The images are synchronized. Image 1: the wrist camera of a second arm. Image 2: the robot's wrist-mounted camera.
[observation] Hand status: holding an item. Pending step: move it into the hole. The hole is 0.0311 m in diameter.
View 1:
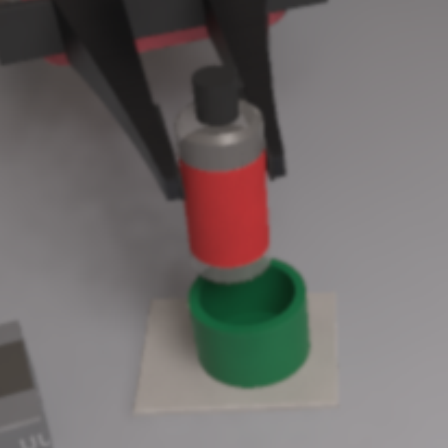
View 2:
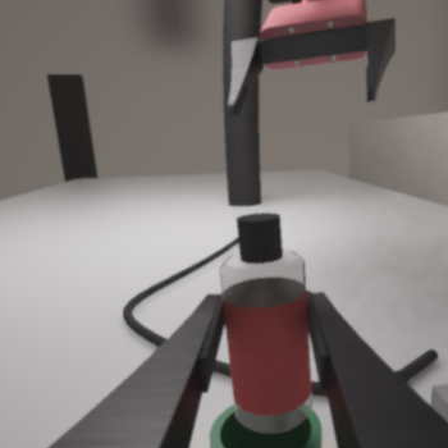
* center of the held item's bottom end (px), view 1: [231, 262]
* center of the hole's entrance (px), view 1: [247, 292]
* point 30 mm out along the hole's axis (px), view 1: [237, 215]
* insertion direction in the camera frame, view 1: [0.03, 0.71, 0.70]
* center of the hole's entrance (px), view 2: [266, 428]
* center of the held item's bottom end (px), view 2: [274, 411]
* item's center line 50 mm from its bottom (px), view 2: [262, 263]
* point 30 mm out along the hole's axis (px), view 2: [262, 349]
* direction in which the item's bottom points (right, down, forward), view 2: [0.06, 0.96, 0.27]
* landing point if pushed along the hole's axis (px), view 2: [275, 436]
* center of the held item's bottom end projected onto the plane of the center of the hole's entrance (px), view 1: [234, 286]
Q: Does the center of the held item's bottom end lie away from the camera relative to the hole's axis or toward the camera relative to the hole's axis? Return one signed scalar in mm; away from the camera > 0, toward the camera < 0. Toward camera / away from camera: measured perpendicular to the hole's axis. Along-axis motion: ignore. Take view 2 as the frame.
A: -4.3
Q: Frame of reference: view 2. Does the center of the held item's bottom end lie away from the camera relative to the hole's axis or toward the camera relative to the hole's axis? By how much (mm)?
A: toward, 4.3 mm
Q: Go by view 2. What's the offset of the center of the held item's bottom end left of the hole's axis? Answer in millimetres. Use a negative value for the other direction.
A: -3.0
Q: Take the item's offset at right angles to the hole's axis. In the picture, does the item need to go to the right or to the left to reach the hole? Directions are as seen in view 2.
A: It needs to go to the left.
